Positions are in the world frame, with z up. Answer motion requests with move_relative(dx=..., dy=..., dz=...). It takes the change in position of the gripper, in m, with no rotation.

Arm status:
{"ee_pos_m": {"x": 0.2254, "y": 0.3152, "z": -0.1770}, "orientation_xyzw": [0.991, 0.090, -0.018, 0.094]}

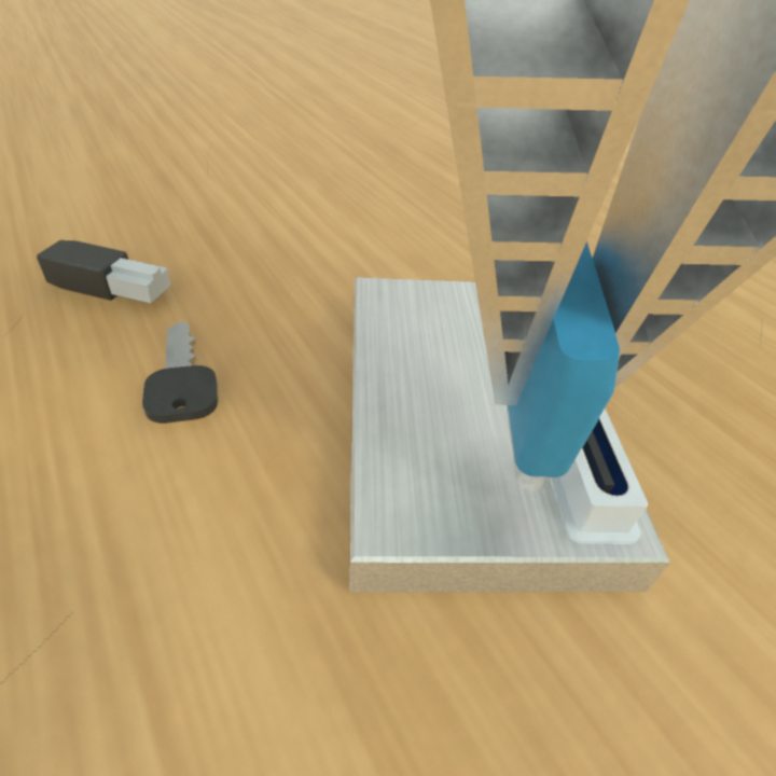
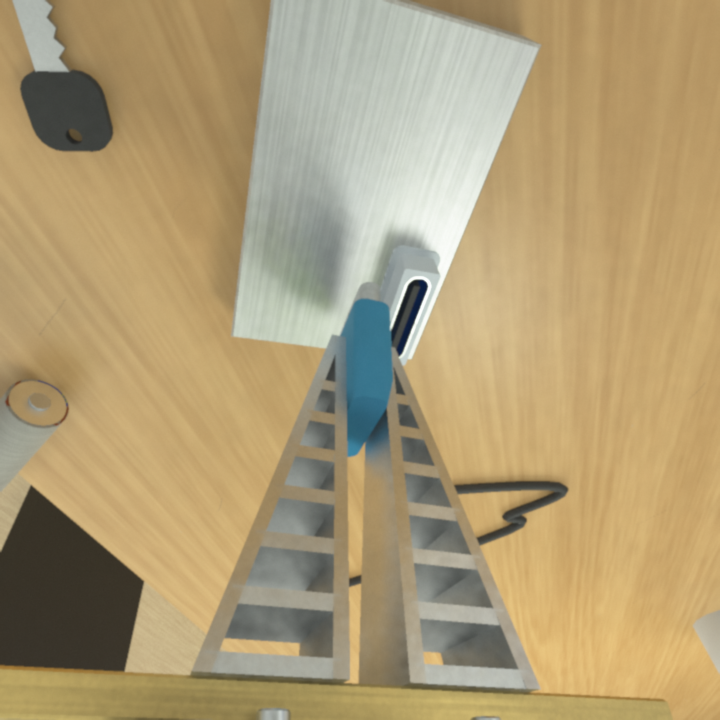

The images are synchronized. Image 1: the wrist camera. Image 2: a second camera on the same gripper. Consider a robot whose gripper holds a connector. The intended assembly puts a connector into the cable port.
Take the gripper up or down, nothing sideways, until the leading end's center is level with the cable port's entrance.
move_relative(dx=0.0000, dy=0.0000, dz=-0.0030)
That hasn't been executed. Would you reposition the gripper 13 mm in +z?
move_relative(dx=0.0000, dy=0.0000, dz=0.0130)
